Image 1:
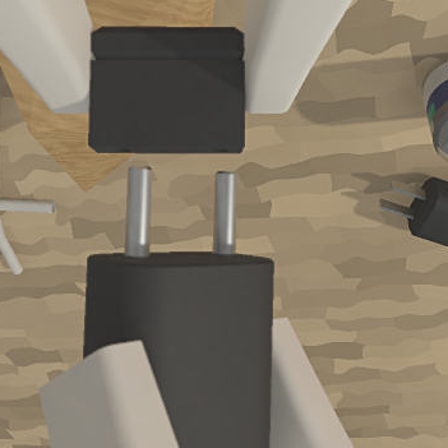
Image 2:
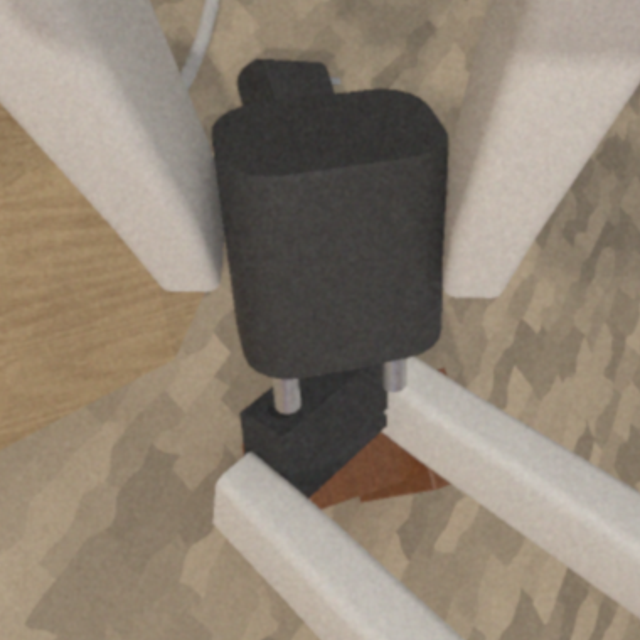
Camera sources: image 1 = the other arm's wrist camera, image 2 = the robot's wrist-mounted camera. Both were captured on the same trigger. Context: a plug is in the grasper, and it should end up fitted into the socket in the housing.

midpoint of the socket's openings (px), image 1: (167, 150)
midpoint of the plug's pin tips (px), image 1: (185, 169)
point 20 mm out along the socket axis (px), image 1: (167, 254)
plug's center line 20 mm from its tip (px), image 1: (181, 280)
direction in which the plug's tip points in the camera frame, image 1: [0.03, -1.00, 0.08]
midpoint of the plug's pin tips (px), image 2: (341, 396)
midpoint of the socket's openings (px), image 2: (317, 378)
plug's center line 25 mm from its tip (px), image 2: (336, 281)
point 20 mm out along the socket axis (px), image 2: (313, 296)
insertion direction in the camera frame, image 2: [-0.03, 0.75, 0.67]
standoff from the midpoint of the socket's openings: 0.0044 m
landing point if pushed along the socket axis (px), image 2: (342, 413)
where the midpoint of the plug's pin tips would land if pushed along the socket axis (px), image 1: (185, 145)
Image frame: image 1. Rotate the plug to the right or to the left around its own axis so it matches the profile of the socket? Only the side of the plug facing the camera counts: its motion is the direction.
left
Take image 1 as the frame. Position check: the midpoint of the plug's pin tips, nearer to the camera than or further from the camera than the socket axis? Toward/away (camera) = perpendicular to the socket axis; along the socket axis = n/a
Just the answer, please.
nearer
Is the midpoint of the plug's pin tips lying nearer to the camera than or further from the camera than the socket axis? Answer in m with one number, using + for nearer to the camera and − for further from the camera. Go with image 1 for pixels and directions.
0.0093
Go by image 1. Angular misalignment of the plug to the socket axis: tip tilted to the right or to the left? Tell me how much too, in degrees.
right, 2 deg
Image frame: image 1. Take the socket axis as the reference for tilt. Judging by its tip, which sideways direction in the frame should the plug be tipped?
Left
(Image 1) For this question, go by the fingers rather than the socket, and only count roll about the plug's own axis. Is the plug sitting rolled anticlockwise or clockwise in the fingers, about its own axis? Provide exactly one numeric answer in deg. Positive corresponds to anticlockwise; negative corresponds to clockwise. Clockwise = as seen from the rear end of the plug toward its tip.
16
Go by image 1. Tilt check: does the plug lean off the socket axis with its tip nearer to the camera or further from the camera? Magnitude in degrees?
nearer, 3 deg
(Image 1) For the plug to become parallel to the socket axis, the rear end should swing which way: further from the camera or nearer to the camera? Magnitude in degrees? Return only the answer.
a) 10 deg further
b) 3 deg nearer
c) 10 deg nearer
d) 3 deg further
b
